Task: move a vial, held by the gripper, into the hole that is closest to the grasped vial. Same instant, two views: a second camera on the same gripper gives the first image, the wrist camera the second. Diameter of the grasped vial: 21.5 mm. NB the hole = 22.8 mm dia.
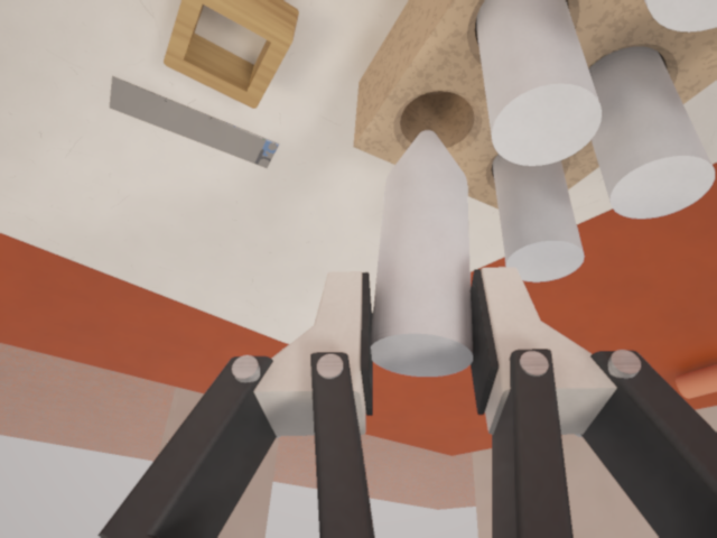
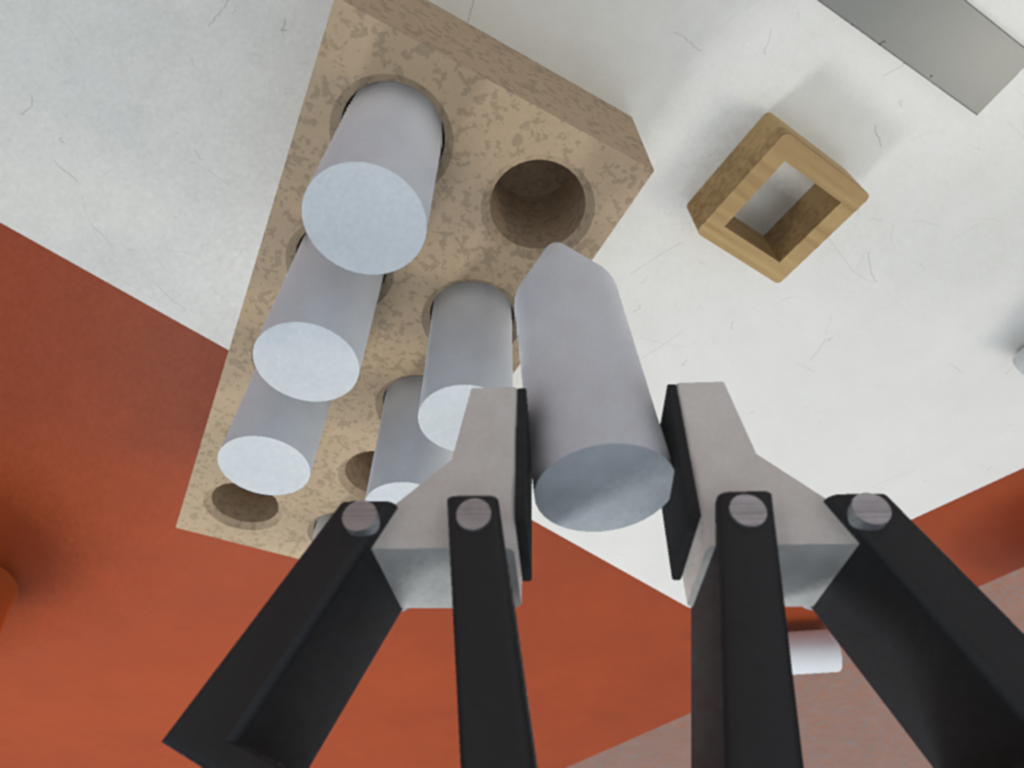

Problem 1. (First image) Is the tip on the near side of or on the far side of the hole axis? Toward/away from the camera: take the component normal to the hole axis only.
Near side
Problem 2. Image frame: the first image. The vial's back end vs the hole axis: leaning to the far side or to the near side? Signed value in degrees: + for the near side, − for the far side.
1
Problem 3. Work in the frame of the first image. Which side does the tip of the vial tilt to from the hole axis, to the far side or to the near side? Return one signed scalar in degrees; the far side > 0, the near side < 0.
1
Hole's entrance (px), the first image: (437, 126)
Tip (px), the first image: (427, 137)
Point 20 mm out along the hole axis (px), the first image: (439, 174)
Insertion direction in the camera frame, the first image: [0.05, -0.84, 0.54]
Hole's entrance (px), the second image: (537, 210)
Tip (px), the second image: (555, 252)
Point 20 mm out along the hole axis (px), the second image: (541, 254)
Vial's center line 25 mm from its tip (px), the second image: (569, 319)
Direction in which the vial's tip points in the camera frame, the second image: [-0.06, -0.68, 0.73]
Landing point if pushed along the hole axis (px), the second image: (553, 229)
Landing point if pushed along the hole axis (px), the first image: (426, 112)
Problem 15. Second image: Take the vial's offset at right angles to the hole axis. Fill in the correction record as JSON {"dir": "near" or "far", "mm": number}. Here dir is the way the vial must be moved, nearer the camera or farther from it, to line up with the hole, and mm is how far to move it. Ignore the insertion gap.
{"dir": "near", "mm": 5.5}
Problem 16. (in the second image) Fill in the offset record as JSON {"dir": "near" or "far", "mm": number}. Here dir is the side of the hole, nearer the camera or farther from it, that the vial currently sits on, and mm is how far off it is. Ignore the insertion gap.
{"dir": "far", "mm": 5.5}
